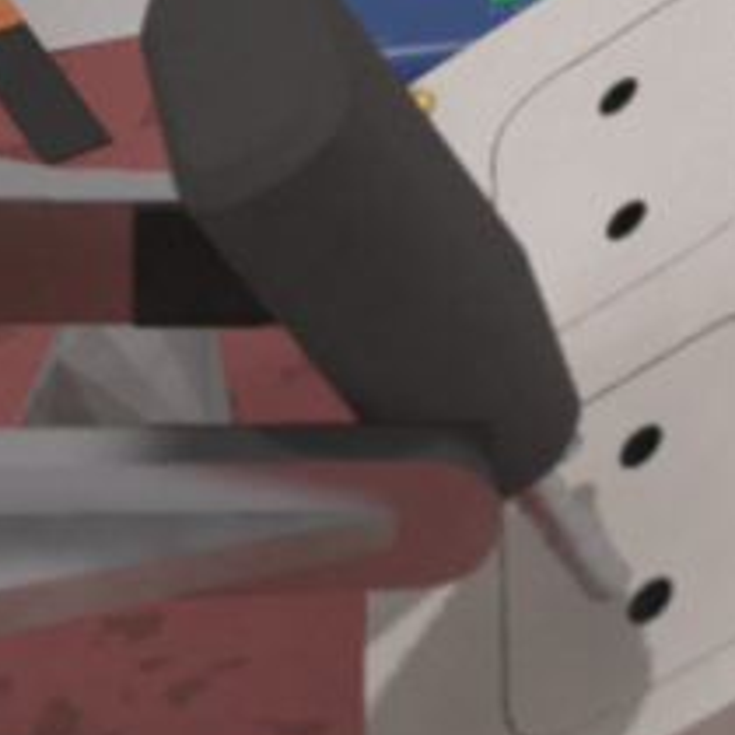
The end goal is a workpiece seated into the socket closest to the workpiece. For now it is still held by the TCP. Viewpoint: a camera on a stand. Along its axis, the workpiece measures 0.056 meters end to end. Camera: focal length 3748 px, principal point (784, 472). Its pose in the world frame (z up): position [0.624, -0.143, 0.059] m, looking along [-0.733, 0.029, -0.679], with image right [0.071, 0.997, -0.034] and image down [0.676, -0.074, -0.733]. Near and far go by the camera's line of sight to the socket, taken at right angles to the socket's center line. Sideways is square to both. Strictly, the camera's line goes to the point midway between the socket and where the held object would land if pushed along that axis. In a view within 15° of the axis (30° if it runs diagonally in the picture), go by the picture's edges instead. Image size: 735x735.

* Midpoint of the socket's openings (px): (645, 521)
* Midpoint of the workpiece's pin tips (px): (586, 516)
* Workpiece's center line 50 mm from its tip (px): (269, 101)
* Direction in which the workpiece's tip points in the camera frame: [0.45, 0.63, 0.63]
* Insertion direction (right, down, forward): [0.58, 0.57, 0.58]
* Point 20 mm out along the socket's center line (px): (496, 384)
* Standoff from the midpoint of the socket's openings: 4.3 mm
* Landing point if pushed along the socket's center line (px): (617, 544)
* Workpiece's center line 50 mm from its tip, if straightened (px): (183, 149)

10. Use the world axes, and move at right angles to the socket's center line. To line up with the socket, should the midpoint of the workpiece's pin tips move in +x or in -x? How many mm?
-x, 0.8 mm

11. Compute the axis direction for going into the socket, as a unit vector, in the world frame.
[0.00, 0.56, -0.83]

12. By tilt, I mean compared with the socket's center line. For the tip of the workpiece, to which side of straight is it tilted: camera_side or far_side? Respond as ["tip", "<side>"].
["tip", "far_side"]

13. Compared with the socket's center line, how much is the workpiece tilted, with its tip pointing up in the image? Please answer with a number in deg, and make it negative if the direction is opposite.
-8

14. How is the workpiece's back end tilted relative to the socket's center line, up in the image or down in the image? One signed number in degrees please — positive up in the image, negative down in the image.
+8

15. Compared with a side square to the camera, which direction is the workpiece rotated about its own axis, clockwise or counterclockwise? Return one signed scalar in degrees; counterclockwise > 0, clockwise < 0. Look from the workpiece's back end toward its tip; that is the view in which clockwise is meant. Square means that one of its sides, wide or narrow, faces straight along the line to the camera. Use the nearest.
-11

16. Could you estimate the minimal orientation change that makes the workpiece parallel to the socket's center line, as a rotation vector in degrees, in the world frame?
[9, 0, 0]

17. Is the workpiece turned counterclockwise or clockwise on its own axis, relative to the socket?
Counterclockwise

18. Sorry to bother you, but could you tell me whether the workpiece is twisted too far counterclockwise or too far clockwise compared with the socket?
Counterclockwise

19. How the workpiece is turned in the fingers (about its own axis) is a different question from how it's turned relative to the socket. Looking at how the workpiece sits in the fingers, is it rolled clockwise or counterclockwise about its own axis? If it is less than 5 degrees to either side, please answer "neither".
neither
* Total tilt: 9 degrees
